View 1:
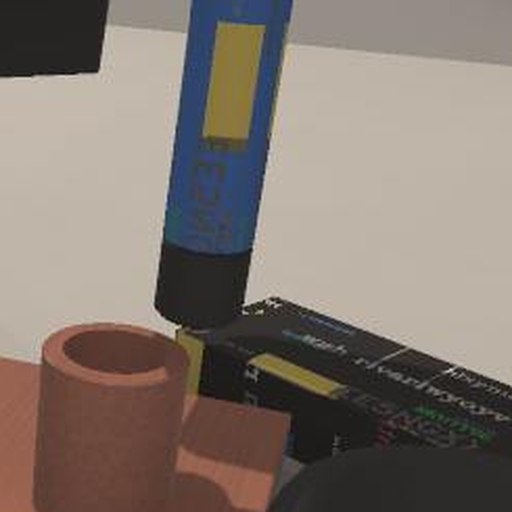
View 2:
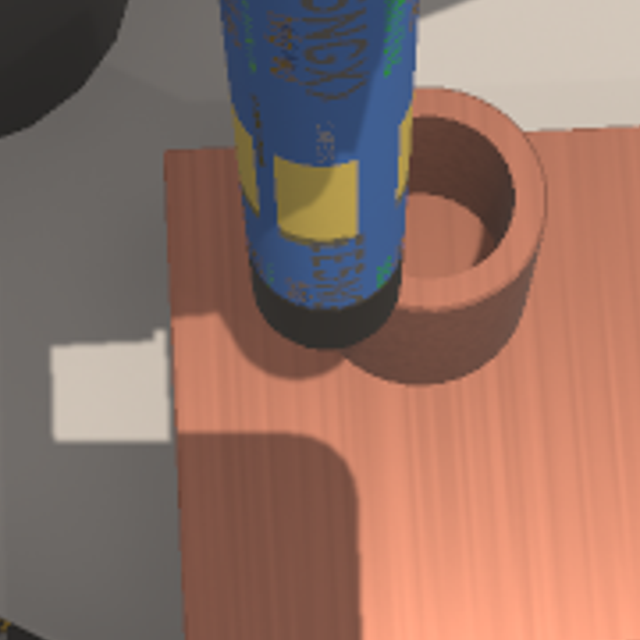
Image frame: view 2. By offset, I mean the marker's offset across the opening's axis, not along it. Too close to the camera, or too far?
Too close.
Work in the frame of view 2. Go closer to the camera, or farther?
Farther.
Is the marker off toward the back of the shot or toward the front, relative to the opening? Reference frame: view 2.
Toward the front
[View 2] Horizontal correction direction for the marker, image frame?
right
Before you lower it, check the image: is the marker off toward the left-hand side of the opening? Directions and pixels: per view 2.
Yes
